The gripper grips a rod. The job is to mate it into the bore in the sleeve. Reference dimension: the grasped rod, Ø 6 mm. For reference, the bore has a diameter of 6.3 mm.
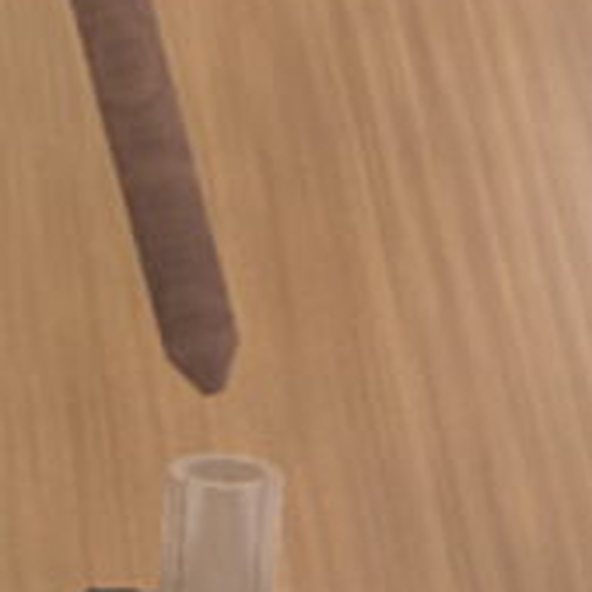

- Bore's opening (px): [225, 470]
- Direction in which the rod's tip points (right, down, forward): [0.24, 0.96, 0.15]
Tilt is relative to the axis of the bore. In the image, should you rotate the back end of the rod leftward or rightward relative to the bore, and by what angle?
Rightward, 18°
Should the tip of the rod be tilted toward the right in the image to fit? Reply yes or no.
no
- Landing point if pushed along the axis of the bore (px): [208, 471]
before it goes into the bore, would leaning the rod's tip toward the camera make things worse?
no
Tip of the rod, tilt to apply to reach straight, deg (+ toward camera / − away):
3°
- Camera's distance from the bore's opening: 13.4 cm
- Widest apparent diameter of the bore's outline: 79 px
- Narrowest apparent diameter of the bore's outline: 23 px
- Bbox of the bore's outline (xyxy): [185, 459, 265, 483]
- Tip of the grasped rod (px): [214, 391]
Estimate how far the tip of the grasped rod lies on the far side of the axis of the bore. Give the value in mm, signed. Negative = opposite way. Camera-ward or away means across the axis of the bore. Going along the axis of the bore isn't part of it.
-0.4
